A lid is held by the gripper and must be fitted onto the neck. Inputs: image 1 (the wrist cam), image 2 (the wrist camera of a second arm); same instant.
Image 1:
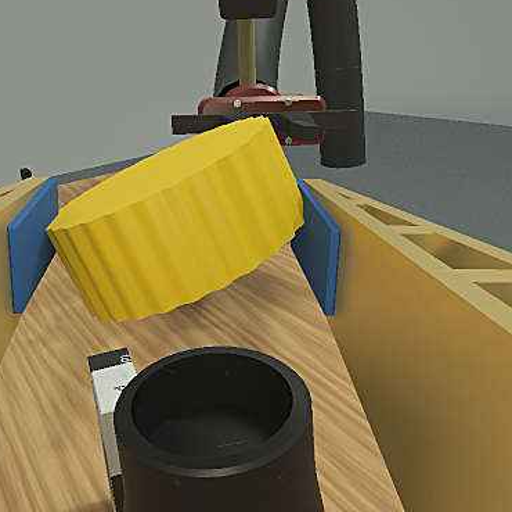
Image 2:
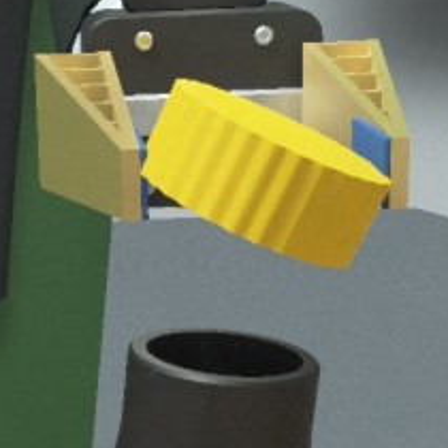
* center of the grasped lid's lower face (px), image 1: (195, 251)
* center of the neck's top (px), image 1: (210, 398)
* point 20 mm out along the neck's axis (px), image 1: (202, 317)
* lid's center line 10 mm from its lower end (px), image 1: (175, 211)
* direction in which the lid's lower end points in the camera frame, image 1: [0.43, 0.89, 0.18]
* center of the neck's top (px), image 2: (224, 353)
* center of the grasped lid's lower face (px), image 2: (243, 213)
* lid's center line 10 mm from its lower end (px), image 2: (263, 172)
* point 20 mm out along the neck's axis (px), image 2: (233, 268)
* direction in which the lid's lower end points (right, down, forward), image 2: [-0.40, 0.86, 0.33]
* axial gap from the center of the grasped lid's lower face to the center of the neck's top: 33.4 mm
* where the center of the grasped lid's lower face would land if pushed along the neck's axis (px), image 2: (226, 358)
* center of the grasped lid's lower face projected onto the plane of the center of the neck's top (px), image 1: (210, 386)
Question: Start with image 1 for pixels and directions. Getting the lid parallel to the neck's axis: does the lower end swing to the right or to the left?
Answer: left
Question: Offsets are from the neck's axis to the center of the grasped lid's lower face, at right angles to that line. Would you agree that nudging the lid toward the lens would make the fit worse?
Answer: No
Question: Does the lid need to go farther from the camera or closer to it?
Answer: Closer to the camera, by 4.4 mm.
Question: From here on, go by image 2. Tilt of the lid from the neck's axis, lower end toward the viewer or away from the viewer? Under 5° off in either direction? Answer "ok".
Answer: ok
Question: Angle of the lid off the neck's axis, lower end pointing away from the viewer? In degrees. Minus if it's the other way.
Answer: 0.4
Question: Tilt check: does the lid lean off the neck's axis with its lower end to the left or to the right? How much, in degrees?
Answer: 19.6° left
